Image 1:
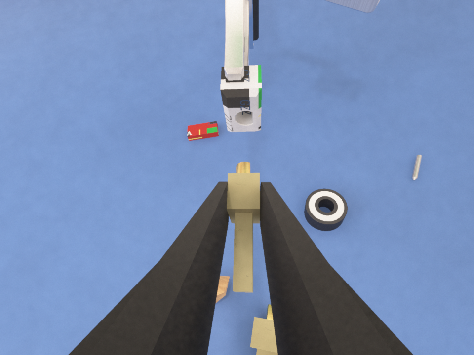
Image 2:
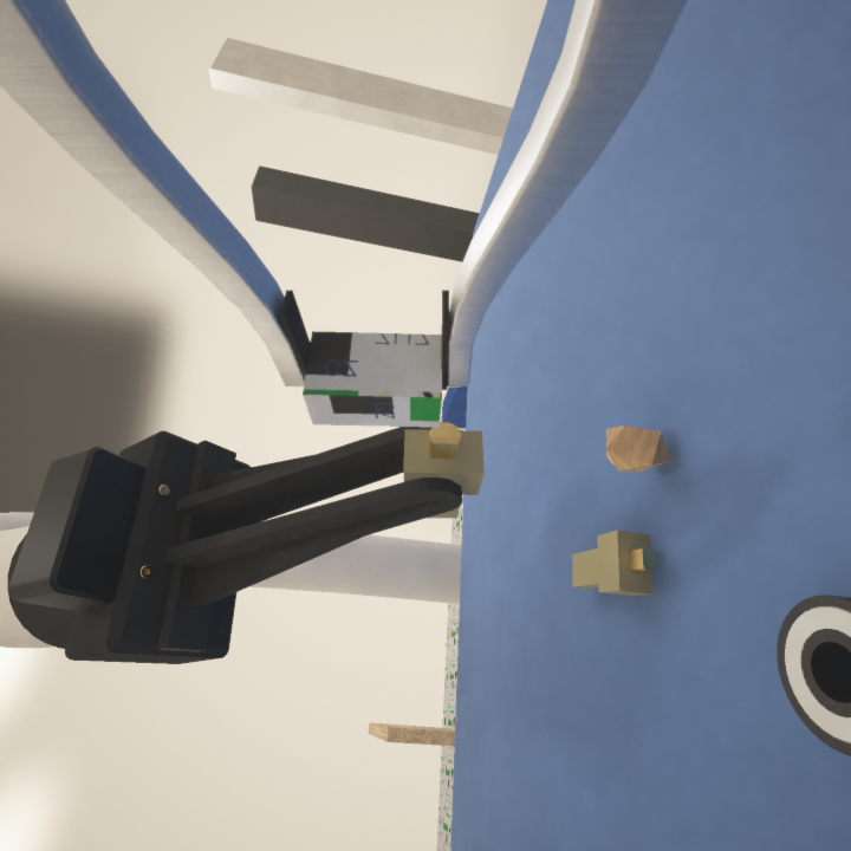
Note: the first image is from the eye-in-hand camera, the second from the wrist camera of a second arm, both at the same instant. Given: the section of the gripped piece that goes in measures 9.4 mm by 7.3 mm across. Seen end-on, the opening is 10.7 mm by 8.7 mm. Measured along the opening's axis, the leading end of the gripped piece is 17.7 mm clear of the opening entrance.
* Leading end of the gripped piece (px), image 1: [245, 165]
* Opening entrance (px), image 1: [245, 118]
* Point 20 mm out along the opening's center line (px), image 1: [245, 154]
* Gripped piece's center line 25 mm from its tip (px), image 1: [244, 211]
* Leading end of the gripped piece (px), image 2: [445, 435]
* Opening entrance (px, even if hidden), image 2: [387, 405]
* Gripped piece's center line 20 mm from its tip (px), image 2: [442, 464]
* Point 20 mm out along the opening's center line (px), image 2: [390, 441]
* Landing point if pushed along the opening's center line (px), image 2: [449, 403]
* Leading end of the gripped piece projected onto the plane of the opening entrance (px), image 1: [245, 137]
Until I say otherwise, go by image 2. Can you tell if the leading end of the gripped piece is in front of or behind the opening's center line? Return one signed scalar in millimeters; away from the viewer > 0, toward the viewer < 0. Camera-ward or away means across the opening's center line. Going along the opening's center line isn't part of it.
1.0
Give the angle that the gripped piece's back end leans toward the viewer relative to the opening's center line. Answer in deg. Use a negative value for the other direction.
0
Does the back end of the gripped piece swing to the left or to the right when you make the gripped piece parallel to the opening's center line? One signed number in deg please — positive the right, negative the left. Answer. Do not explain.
0
